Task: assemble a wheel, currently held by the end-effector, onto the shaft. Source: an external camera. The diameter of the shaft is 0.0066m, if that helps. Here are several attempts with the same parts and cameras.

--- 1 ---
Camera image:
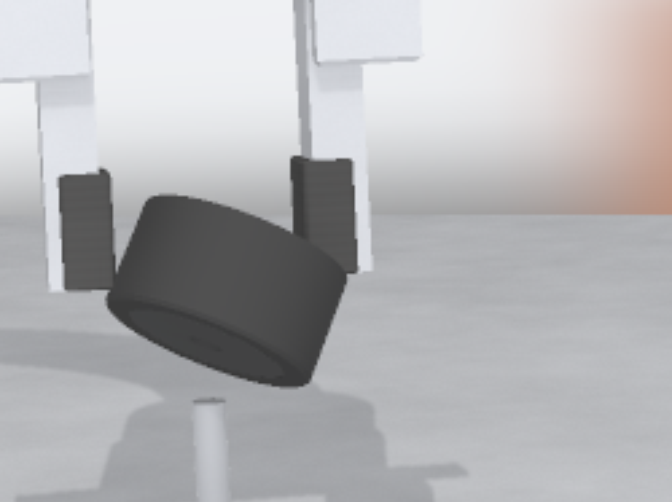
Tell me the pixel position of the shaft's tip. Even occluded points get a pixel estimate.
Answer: (208, 401)

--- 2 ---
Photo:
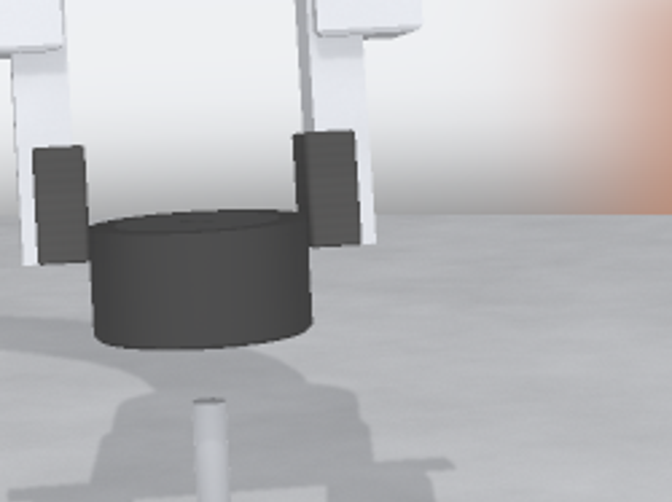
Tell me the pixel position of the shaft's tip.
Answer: (208, 401)

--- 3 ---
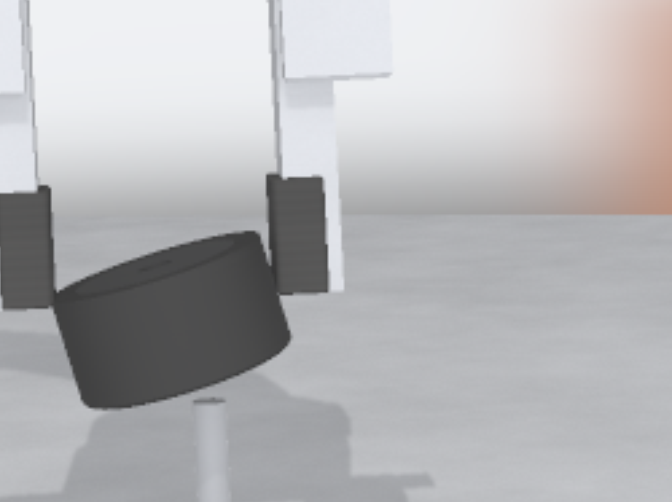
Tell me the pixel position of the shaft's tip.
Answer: (208, 401)

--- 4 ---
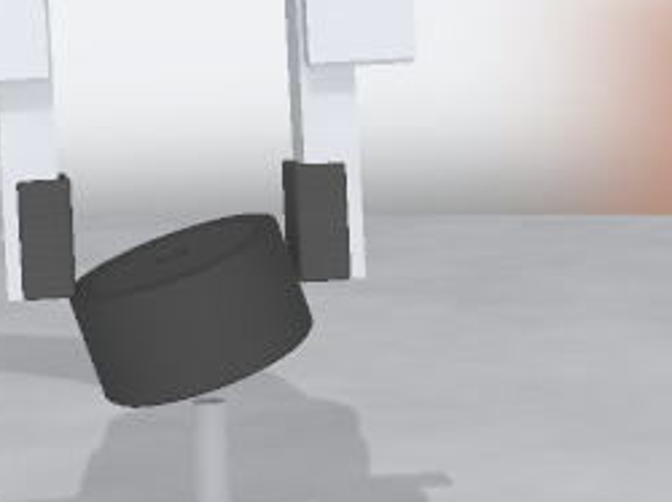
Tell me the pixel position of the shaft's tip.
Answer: (208, 401)

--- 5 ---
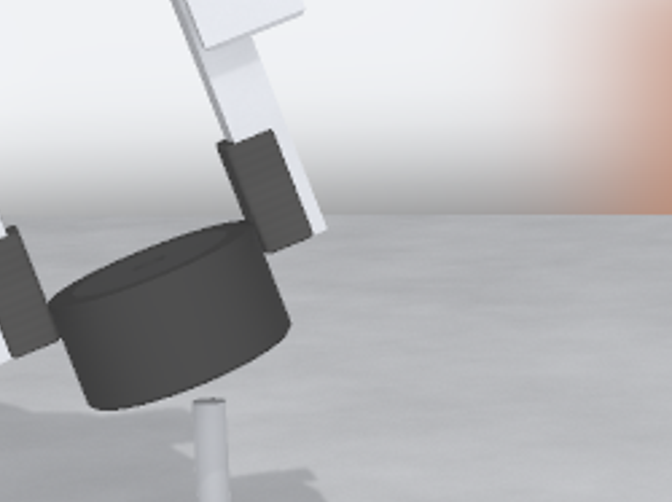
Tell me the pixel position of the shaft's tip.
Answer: (208, 401)
